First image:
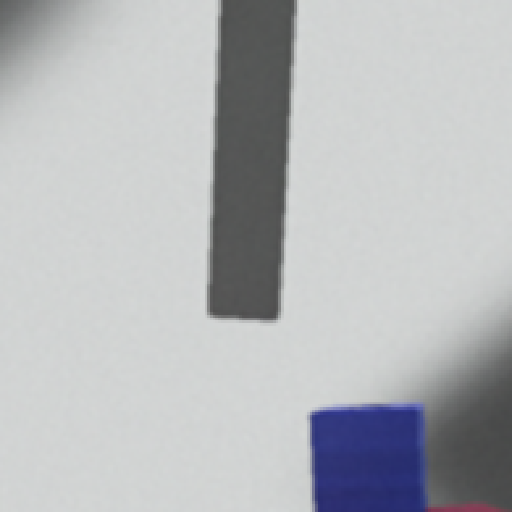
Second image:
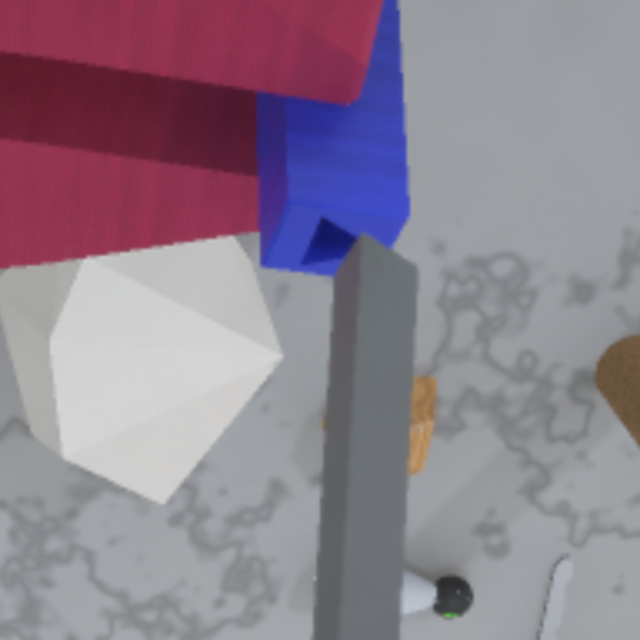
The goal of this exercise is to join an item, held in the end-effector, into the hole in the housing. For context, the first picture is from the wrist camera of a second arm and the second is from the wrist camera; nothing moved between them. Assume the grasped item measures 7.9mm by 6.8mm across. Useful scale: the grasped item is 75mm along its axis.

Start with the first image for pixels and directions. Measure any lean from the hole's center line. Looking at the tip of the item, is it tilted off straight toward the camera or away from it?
Away

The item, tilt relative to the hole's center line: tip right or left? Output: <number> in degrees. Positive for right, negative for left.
-6

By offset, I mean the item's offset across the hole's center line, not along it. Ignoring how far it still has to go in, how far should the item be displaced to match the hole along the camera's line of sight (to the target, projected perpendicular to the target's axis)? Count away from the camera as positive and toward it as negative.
-1.4 mm

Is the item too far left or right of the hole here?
left

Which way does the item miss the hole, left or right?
left
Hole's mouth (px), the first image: (368, 406)
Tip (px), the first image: (247, 319)
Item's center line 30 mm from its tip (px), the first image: (261, 19)
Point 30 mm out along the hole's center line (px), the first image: (356, 113)
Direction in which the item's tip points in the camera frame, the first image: [-0.05, 0.98, 0.21]
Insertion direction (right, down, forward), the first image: [0.05, 0.99, 0.14]
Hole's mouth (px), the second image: (333, 244)
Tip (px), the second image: (371, 254)
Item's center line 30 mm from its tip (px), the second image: (354, 570)
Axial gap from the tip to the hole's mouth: 9.8 mm
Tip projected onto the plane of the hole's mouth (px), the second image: (367, 162)
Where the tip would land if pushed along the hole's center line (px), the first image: (252, 411)
